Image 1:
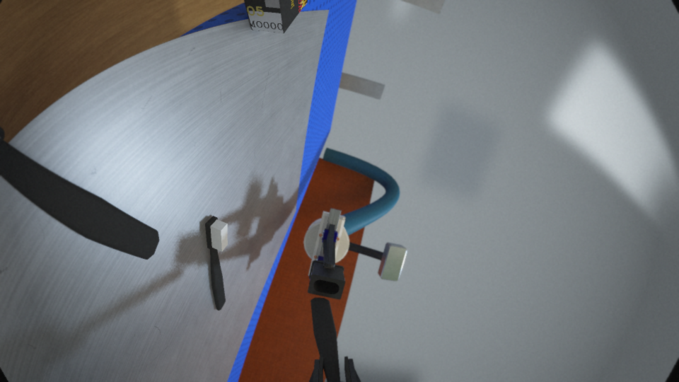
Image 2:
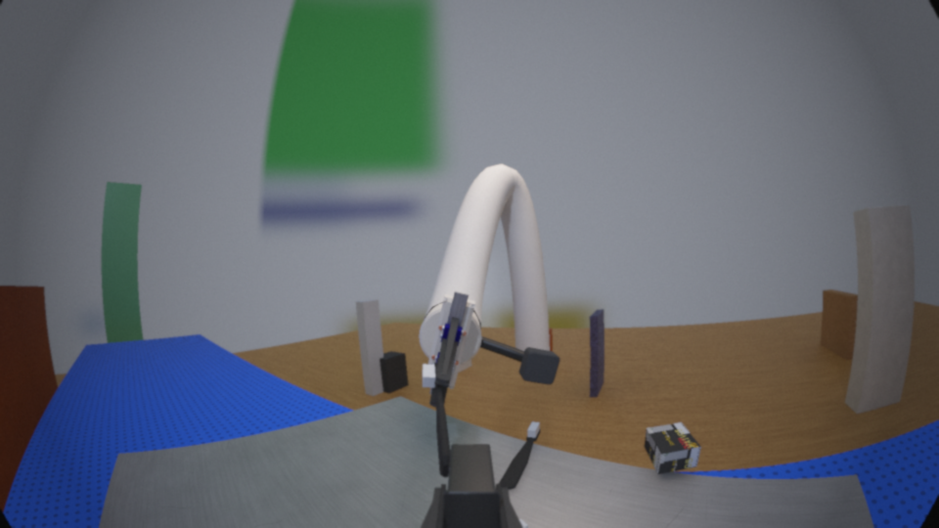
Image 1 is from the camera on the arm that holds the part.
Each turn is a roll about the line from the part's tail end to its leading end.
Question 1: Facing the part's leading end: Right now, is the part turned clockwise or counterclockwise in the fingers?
Counterclockwise

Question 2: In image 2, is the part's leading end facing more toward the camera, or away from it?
Toward
